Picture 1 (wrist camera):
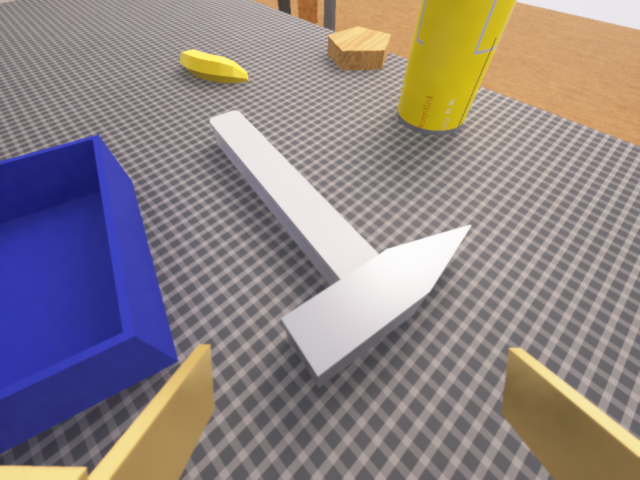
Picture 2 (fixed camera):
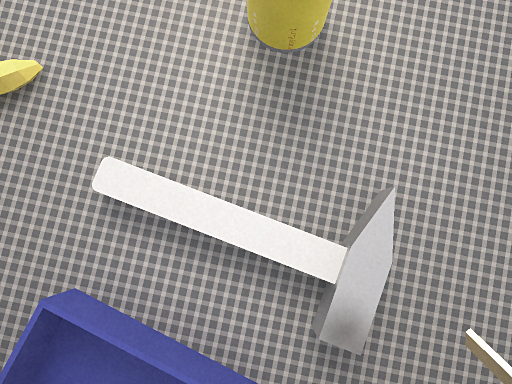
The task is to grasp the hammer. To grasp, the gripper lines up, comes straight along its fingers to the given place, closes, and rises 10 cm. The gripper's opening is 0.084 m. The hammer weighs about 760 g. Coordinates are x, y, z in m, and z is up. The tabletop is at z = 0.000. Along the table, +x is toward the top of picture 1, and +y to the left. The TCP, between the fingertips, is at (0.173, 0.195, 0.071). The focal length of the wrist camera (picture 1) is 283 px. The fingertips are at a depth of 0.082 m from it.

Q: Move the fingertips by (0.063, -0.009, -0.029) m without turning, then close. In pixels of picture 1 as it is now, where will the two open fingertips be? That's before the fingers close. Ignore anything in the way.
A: (277, 250) and (444, 251)

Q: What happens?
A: The fingers miss it, and close on air.

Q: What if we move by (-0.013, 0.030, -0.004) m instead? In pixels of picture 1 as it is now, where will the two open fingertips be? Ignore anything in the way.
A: (99, 431) and (405, 436)

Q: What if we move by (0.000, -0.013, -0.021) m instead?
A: (269, 389) and (511, 392)
